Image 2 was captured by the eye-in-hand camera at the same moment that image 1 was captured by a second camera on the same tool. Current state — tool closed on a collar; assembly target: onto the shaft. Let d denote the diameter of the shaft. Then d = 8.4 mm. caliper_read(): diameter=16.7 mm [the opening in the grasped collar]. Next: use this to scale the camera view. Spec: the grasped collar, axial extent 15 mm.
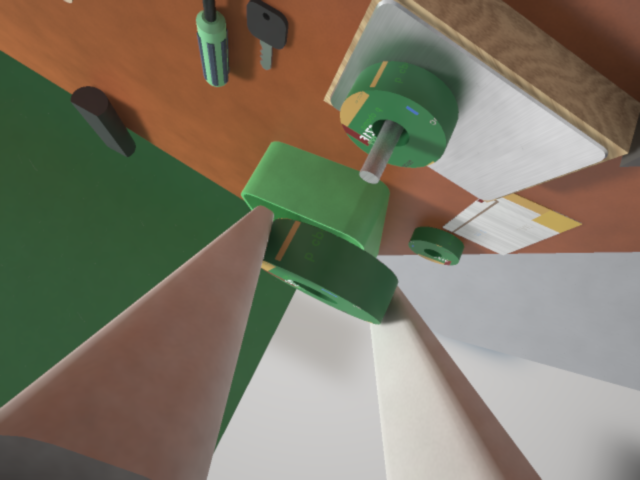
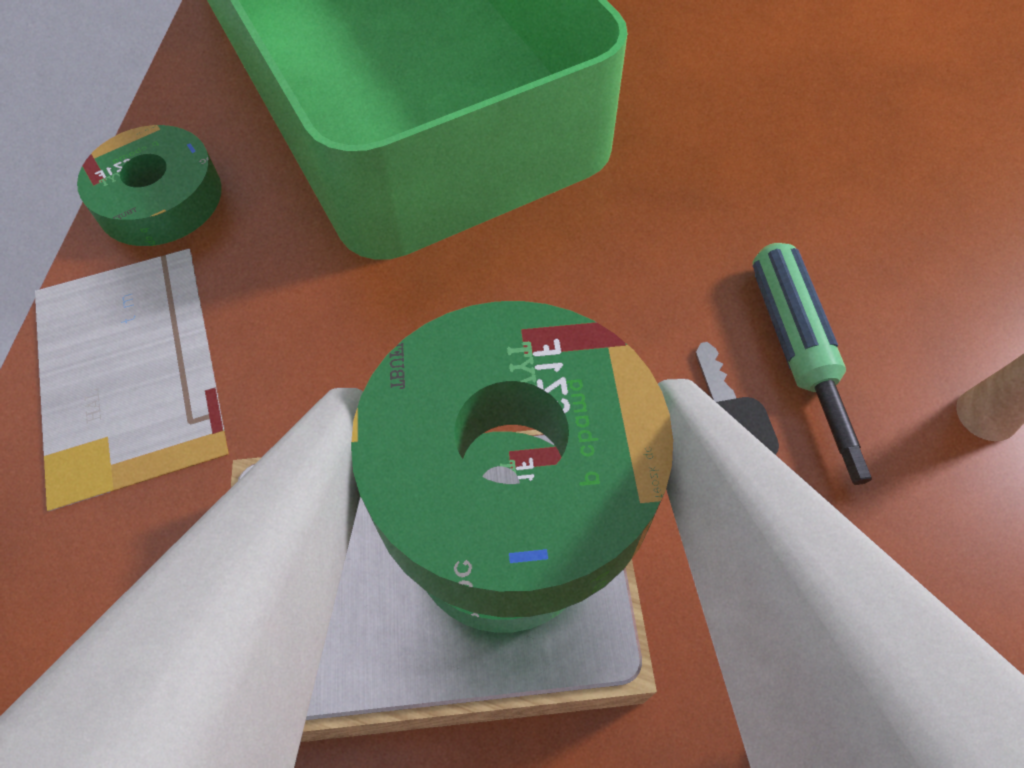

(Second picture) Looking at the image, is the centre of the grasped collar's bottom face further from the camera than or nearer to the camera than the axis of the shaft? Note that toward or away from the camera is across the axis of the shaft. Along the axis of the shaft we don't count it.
nearer
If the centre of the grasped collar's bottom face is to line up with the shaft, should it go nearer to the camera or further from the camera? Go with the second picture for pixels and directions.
further
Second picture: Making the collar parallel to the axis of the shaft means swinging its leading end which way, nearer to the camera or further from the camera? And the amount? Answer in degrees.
further, 1°
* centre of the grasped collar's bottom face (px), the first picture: [334, 253]
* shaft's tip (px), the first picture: [368, 177]
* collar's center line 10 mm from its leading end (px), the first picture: [321, 280]
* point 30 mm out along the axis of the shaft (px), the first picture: [337, 241]
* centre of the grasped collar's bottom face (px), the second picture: [512, 470]
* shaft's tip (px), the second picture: [499, 484]
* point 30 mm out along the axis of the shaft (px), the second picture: [495, 422]
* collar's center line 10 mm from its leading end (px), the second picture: [511, 444]
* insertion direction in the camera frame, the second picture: [0.02, 0.50, 0.87]
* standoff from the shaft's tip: 37.9 mm
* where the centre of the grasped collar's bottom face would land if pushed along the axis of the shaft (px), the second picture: [514, 542]
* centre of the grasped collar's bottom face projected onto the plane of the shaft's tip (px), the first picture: [378, 164]
